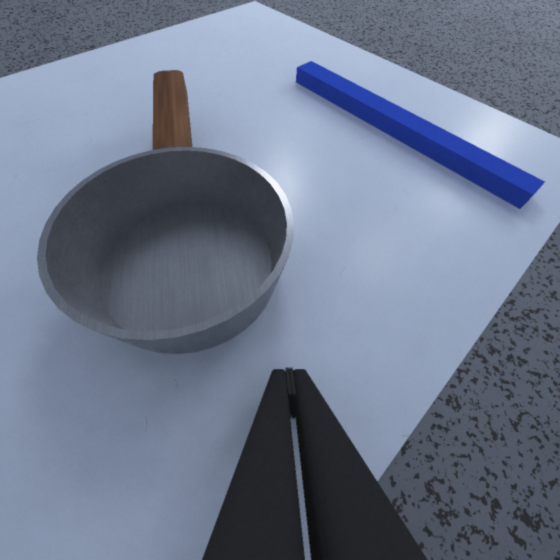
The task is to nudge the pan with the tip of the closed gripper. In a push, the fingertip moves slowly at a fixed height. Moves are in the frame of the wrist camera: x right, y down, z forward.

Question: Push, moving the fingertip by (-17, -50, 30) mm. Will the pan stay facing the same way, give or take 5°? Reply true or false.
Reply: false

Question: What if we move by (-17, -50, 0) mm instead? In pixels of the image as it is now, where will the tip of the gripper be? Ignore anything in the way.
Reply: (252, 273)

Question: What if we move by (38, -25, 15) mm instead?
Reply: (360, 321)

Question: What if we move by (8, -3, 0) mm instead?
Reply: (305, 373)
